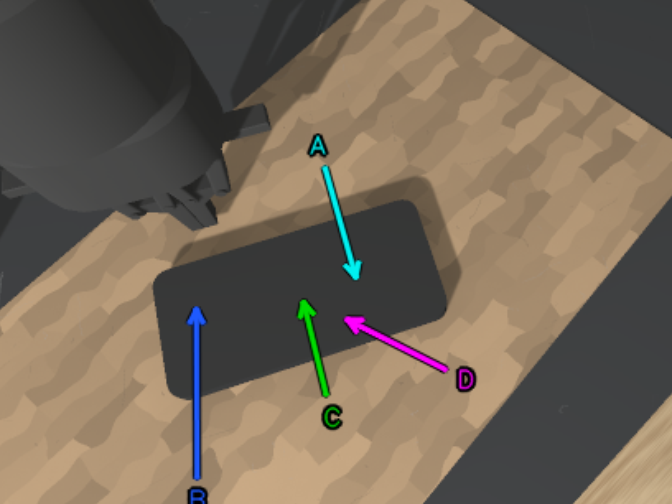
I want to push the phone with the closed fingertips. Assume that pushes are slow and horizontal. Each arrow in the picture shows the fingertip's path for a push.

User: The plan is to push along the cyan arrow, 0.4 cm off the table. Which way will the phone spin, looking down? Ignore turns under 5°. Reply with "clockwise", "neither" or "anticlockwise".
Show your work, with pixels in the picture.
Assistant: The push goes from (325, 168) to (355, 276).
In the picture, it goes mostly down.
The center of mass is at (300, 295).
The push's line passes right of the center of mass.
Pushing down, right of the center of mass, turns it clockwise.
Answer: clockwise
